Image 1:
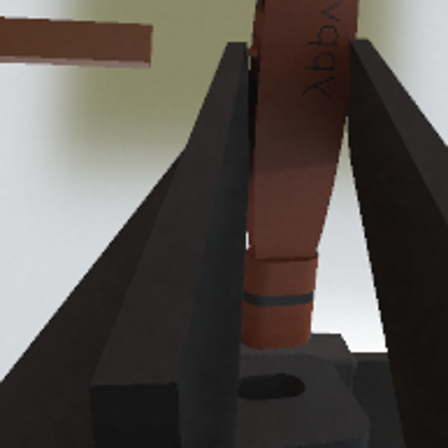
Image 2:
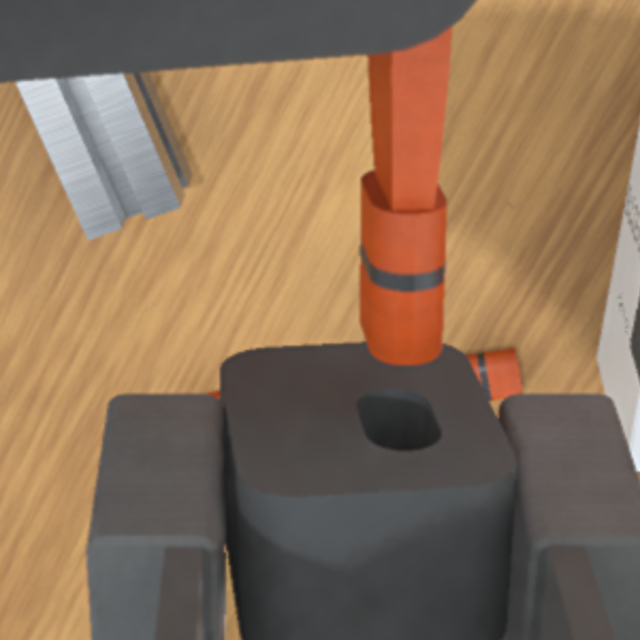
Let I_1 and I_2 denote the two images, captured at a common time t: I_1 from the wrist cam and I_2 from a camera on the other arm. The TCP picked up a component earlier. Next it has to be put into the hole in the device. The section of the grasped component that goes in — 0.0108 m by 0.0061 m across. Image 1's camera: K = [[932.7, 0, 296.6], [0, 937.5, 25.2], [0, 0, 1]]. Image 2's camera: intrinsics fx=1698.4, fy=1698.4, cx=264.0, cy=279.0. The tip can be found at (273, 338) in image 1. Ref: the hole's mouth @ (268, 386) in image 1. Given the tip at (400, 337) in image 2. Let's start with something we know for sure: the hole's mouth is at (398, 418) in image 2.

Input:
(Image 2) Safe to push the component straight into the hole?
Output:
Yes. It's lined up and straight, so guide it straight in.
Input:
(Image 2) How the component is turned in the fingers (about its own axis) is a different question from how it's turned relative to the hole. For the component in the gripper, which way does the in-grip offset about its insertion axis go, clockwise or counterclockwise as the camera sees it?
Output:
counterclockwise
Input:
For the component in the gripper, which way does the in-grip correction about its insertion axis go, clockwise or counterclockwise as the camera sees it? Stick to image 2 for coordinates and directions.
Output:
clockwise
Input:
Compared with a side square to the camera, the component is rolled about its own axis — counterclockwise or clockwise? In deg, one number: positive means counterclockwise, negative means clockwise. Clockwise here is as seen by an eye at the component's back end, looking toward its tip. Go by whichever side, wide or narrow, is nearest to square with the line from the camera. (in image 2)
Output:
11
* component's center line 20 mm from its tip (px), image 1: (286, 206)
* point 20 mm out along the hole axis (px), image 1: (280, 257)
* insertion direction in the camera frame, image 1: [-0.10, 0.98, 0.16]
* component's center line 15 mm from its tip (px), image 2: (403, 167)
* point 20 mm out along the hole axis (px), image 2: (403, 198)
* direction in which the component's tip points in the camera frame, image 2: [0.01, 0.92, 0.40]
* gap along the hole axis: 7.6 mm
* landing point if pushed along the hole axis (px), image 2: (398, 419)
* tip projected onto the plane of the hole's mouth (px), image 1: (268, 386)
